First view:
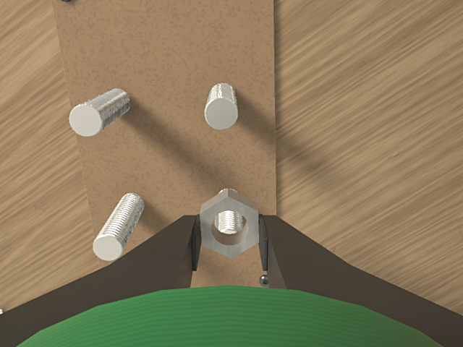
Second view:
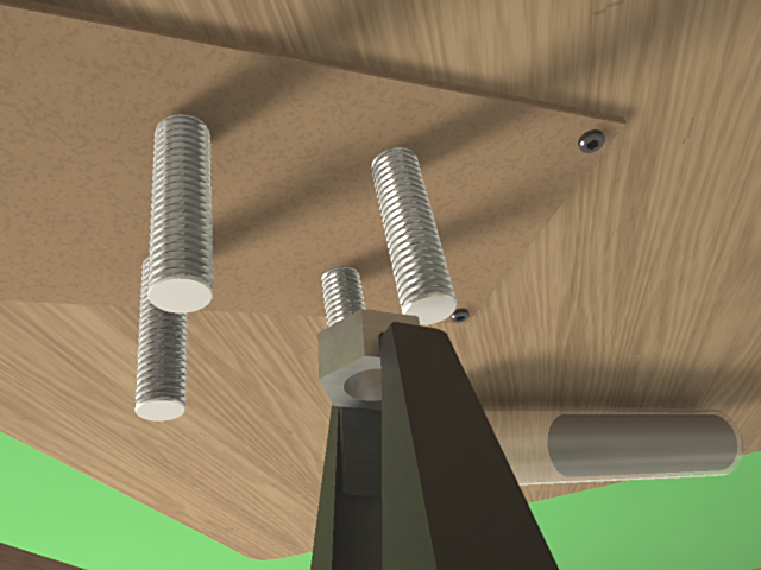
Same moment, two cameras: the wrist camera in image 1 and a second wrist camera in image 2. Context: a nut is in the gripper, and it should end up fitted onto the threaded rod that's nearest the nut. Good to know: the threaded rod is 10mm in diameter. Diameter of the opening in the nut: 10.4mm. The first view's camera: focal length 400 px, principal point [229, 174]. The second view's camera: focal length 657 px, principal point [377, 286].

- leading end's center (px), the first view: [229, 217]
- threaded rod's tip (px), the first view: [228, 242]
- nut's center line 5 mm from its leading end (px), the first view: [229, 223]
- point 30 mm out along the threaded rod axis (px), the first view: [229, 300]
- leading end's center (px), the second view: [373, 338]
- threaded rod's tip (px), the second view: [430, 310]
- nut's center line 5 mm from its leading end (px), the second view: [375, 365]
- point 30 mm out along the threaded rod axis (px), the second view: [471, 478]
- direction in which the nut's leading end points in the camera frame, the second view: [-0.07, -0.80, 0.60]
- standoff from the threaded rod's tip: 7 mm
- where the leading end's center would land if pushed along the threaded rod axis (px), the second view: [367, 304]
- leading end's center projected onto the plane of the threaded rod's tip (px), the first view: [229, 208]
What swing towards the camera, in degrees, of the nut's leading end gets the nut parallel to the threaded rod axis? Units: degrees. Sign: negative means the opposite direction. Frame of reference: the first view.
5.2
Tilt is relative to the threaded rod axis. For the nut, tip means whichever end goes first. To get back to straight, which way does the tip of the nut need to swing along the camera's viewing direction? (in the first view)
Toward the camera
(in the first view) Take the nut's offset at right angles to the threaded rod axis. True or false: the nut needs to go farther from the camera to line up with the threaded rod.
True
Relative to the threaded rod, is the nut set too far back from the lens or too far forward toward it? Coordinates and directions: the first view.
Too far forward toward the lens, 12 mm.
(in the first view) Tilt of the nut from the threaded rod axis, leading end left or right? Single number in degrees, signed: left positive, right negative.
-0.3
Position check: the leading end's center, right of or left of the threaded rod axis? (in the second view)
left
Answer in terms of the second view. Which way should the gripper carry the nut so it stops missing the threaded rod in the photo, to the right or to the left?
It should carry it to the right.
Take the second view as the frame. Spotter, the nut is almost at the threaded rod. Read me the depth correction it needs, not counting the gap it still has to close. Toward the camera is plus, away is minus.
-6 mm
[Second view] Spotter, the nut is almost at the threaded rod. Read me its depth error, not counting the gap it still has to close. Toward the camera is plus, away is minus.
+6 mm
